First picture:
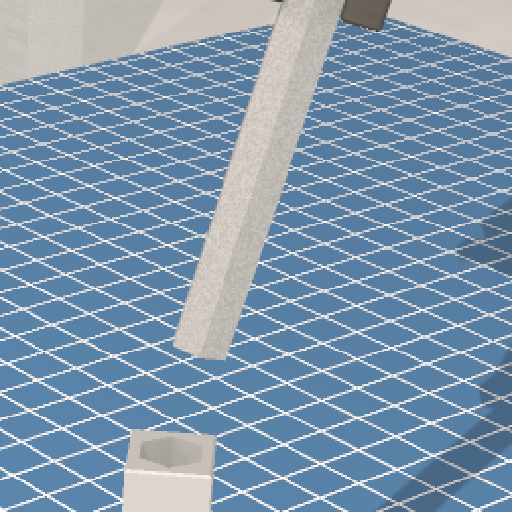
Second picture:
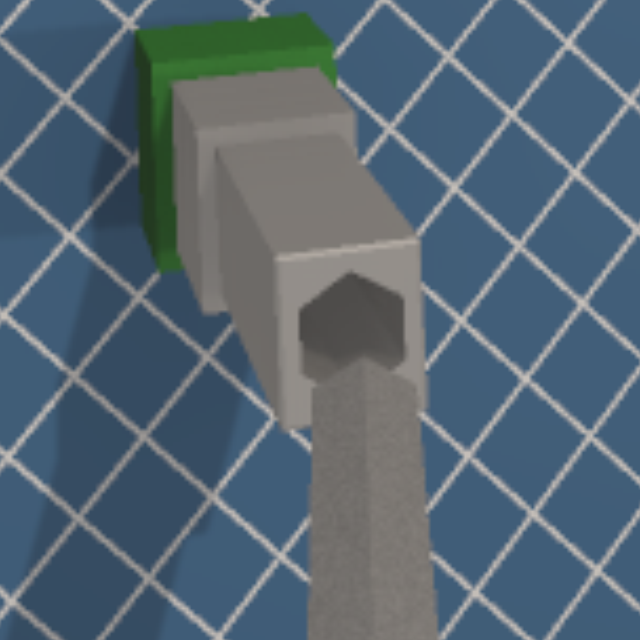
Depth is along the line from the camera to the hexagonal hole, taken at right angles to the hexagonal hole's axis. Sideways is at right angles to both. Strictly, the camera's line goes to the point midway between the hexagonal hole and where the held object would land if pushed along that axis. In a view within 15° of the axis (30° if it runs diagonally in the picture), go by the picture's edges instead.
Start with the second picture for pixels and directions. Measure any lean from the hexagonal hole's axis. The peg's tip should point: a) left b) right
a

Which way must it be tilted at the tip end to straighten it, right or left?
left

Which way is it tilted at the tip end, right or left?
right

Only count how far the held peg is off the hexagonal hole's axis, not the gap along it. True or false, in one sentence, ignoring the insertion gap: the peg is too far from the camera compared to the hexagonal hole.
False, it is not too far from the camera.

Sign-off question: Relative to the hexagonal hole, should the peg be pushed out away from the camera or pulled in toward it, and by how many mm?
Out away from the camera, 3 mm

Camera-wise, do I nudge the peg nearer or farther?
farther

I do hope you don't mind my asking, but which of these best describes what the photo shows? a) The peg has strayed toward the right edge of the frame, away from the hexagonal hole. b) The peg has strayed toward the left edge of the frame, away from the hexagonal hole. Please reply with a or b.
b

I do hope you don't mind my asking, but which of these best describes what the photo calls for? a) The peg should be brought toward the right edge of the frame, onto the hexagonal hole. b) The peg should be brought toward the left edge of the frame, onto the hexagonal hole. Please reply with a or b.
a

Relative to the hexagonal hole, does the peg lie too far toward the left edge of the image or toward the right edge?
It lies too far toward the left edge.
